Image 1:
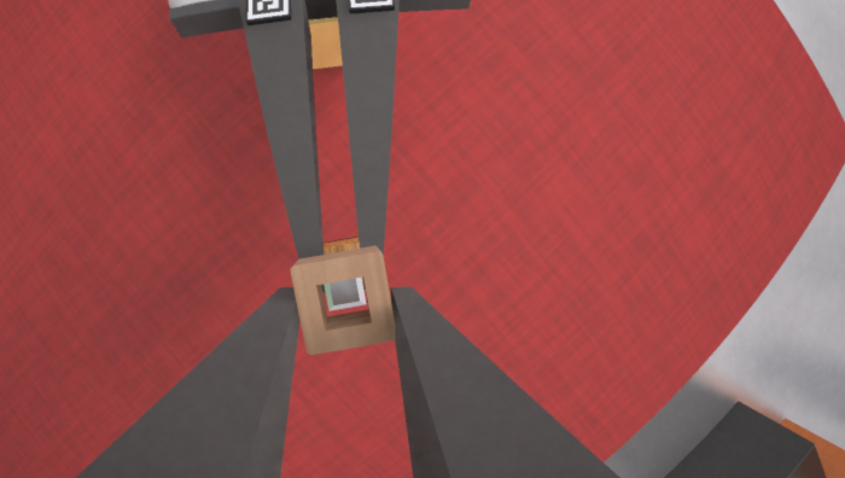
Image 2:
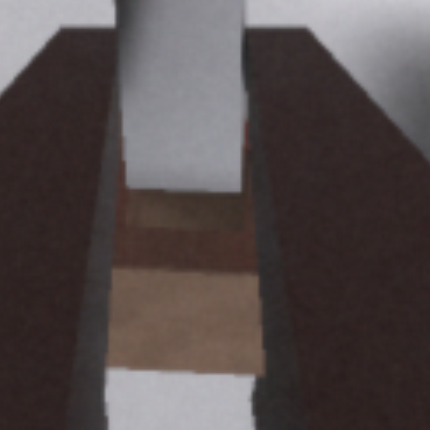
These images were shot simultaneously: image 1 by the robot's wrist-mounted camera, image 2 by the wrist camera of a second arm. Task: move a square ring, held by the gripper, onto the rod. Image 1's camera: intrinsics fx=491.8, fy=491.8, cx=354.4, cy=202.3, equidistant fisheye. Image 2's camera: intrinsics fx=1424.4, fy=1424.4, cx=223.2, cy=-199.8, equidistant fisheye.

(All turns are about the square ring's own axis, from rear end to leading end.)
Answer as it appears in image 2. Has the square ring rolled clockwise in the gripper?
yes
